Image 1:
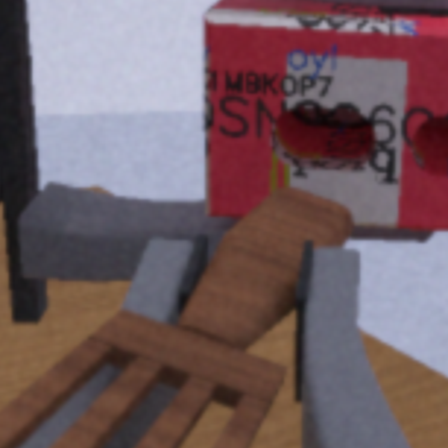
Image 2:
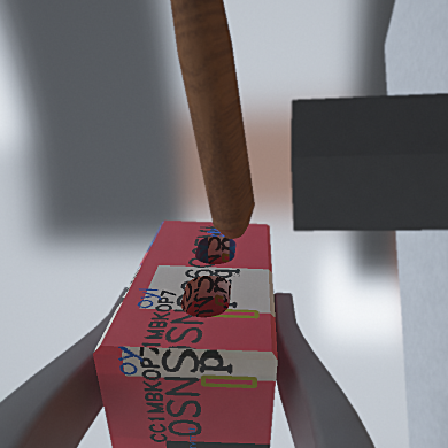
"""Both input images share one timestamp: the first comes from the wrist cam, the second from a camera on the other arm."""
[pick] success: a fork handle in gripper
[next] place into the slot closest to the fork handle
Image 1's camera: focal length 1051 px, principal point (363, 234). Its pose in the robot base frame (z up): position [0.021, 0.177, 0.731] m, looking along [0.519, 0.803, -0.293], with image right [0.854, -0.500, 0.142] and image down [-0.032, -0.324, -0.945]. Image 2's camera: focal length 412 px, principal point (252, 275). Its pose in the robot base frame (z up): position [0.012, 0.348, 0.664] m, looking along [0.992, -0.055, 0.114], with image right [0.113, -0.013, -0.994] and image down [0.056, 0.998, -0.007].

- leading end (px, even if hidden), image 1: (313, 211)
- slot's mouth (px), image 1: (323, 138)
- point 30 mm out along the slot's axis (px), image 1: (307, 191)
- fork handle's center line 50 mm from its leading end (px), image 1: (255, 281)
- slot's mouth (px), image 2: (207, 294)
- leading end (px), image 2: (237, 229)
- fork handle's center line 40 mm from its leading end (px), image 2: (204, 40)
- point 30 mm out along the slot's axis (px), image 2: (204, 183)
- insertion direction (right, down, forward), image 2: [-0.04, 0.87, 0.50]
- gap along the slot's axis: 18.9 mm
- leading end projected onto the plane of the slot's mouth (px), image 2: (236, 295)
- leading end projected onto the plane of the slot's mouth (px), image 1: (323, 176)
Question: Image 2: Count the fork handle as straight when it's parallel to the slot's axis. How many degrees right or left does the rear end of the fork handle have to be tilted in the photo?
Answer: 9.9° right.
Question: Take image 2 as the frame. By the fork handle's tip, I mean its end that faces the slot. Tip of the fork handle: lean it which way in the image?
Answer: Left
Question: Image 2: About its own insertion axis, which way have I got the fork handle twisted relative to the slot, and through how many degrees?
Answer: Clockwise, through 15.0 degrees.
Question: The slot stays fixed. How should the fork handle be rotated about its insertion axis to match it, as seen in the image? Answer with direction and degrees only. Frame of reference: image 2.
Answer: counterclockwise 15.0 degrees
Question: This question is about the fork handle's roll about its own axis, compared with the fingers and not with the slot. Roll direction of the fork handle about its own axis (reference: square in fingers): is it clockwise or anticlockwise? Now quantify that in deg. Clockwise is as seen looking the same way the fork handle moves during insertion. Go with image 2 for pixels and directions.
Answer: clockwise, 15.8°
